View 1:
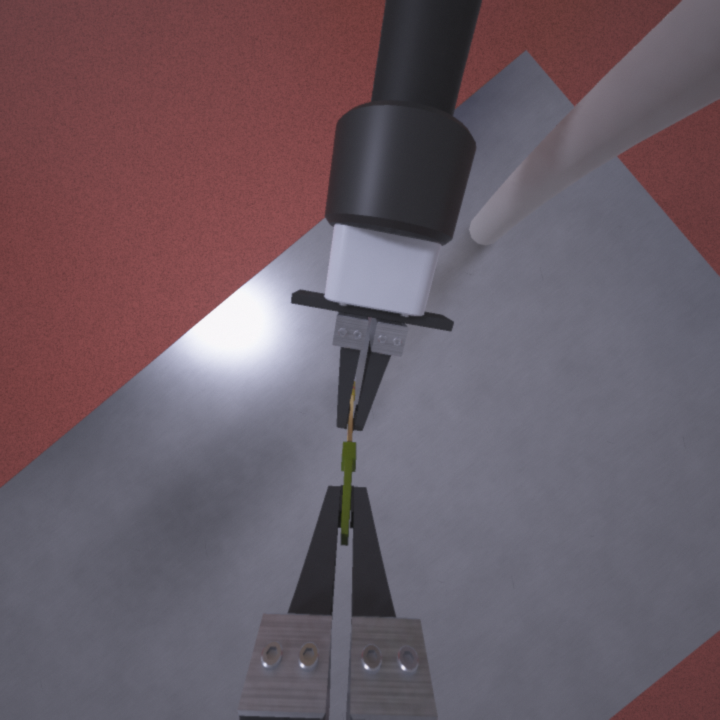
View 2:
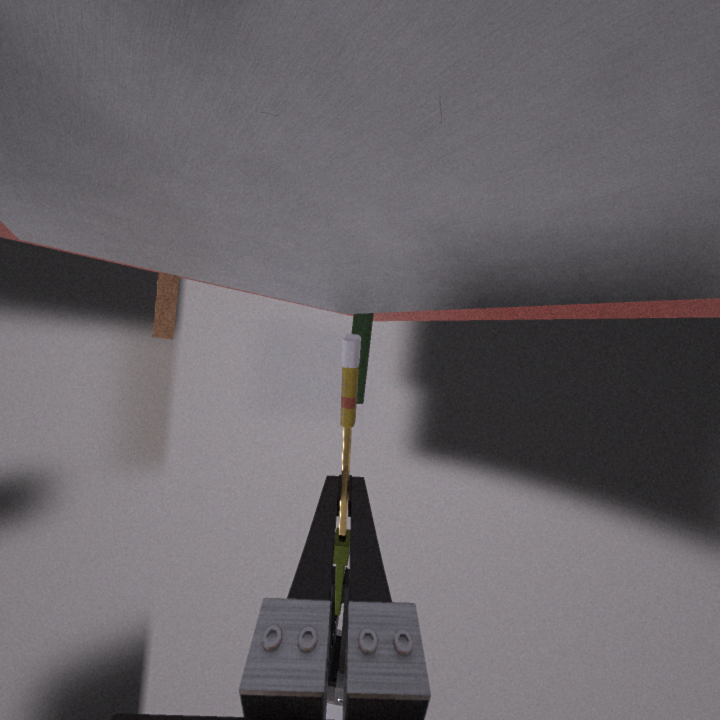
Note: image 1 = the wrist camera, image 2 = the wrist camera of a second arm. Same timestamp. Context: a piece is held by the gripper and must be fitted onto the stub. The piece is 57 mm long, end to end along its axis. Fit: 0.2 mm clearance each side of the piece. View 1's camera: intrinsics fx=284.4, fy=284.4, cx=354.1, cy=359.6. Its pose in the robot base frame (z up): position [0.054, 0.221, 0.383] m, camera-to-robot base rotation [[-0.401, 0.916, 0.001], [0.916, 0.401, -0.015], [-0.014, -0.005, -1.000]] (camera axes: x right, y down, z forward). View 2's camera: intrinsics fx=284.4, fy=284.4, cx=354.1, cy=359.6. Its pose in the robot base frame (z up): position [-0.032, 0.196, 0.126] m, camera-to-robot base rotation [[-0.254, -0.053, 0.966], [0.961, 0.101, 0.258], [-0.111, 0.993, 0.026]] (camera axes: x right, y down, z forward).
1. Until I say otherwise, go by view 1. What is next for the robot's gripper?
It's lined up and straight, so push it straight on.
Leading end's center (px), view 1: (349, 448)
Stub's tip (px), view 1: (349, 444)
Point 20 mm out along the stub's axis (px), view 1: (348, 467)
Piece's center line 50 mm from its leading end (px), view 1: (345, 523)
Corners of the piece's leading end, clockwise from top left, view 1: (342, 441), (356, 441), (355, 456), (342, 455)
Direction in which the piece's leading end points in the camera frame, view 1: [0.02, -0.32, 0.95]
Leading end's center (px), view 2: (342, 536)
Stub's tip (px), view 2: (342, 530)
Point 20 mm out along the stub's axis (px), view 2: (341, 558)
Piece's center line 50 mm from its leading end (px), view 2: (338, 600)
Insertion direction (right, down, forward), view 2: [0.05, -0.94, -0.34]
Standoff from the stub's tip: 4.1 mm
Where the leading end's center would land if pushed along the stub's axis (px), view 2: (342, 530)
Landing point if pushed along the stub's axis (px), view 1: (349, 444)
